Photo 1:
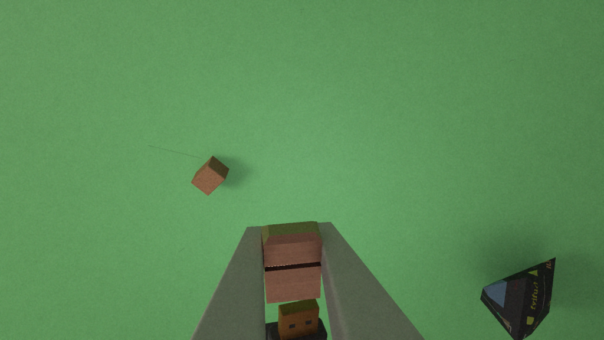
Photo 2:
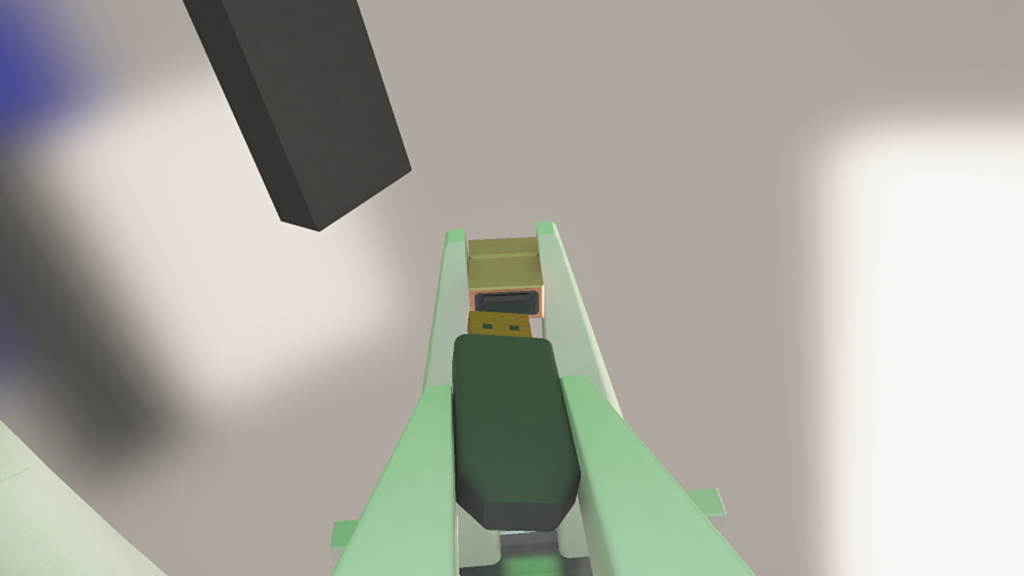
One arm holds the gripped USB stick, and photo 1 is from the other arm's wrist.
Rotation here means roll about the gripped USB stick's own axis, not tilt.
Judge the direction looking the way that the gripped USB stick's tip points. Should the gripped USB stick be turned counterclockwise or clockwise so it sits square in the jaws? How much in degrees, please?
Counterclockwise, 9°
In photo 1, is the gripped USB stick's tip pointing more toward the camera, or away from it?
Toward
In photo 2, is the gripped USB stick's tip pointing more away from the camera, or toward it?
Away
